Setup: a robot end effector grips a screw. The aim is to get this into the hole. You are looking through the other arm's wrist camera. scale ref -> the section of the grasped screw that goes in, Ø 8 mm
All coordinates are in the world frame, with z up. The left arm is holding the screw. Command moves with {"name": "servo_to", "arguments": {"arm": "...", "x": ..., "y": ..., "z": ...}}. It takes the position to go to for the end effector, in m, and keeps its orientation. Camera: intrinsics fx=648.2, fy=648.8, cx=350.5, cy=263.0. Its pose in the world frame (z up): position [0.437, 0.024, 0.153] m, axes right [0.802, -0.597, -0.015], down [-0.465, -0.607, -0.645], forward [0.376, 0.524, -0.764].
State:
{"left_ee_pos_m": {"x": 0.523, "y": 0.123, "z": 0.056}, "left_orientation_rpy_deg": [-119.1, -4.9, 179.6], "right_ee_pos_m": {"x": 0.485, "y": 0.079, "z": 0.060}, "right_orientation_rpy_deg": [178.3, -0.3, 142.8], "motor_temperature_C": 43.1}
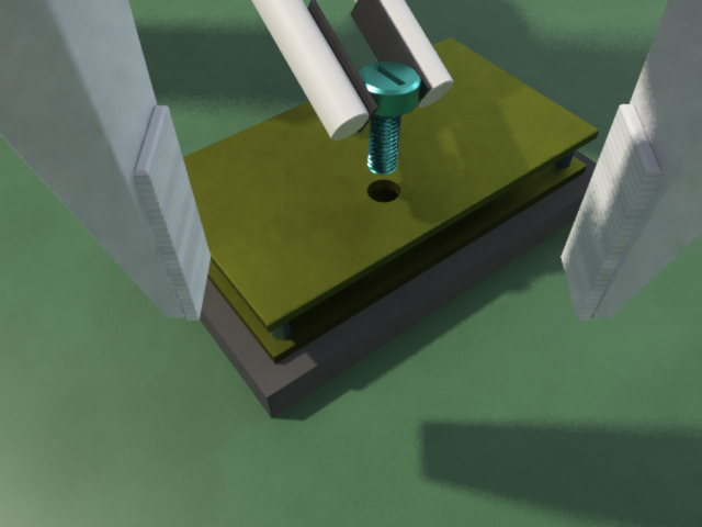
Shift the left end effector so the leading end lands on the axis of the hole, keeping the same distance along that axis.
{"name": "servo_to", "arguments": {"arm": "left", "x": 0.524, "y": 0.123, "z": 0.056}}
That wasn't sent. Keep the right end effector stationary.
{"name": "servo_to", "arguments": {"arm": "right", "x": 0.485, "y": 0.079, "z": 0.060}}
